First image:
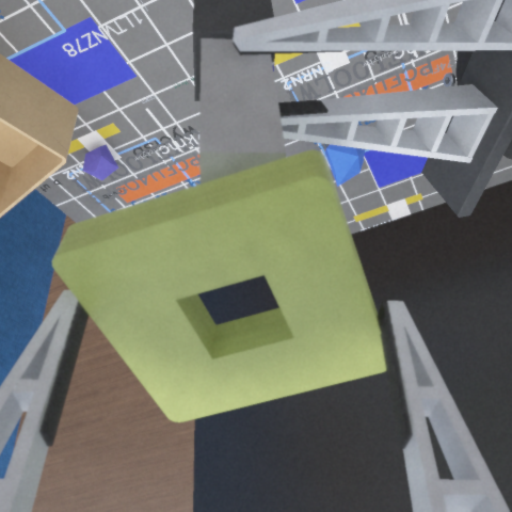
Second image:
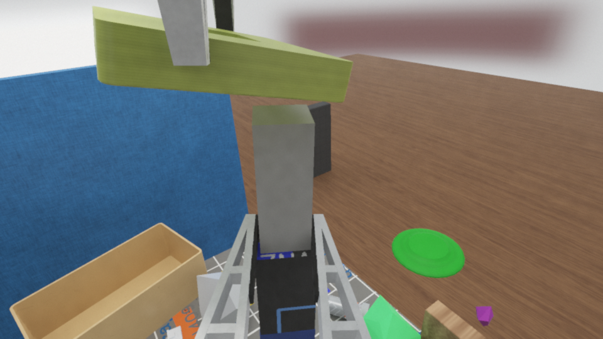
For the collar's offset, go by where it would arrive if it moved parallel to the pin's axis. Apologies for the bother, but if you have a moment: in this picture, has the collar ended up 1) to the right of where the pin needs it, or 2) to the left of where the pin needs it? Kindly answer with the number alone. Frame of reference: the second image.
2
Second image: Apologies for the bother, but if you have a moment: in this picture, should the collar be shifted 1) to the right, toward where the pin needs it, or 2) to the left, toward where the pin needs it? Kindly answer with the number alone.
1
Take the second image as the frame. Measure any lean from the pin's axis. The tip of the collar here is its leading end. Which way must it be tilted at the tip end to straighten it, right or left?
right
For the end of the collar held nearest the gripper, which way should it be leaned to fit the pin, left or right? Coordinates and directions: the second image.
left
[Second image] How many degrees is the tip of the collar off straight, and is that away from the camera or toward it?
4°, toward the camera
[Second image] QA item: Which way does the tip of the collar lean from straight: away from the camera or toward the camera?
The tip leans 4° toward the camera.
